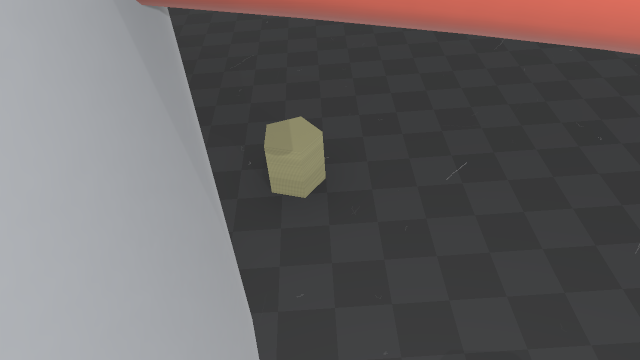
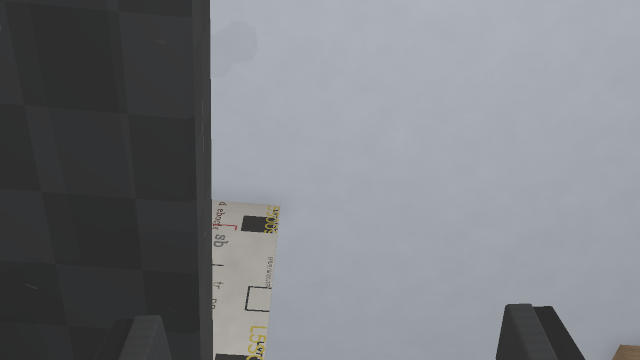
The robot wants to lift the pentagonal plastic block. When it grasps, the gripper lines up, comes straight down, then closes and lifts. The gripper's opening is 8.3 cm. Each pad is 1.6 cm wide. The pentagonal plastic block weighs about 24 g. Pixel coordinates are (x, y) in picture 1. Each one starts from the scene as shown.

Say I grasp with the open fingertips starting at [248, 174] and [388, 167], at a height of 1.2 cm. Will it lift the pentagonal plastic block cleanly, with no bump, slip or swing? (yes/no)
yes

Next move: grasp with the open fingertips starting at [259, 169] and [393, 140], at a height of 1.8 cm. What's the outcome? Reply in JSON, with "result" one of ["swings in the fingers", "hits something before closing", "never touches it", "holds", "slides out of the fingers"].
{"result": "holds"}

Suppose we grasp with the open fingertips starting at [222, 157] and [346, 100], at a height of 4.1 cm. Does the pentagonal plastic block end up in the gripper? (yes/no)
no

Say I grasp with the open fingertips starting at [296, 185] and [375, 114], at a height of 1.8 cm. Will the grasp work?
No

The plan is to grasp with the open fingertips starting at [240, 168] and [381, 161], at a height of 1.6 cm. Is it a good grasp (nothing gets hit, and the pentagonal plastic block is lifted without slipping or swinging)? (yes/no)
yes

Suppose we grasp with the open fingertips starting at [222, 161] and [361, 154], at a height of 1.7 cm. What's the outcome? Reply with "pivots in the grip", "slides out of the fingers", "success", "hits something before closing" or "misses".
success

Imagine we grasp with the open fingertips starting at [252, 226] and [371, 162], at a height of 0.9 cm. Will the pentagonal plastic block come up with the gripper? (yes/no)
no

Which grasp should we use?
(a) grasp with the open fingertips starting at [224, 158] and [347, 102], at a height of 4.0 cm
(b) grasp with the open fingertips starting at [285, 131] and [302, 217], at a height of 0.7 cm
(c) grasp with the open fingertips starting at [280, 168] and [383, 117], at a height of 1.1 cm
(b)

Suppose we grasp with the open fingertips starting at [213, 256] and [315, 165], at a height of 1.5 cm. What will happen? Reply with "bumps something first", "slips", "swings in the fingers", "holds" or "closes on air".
bumps something first
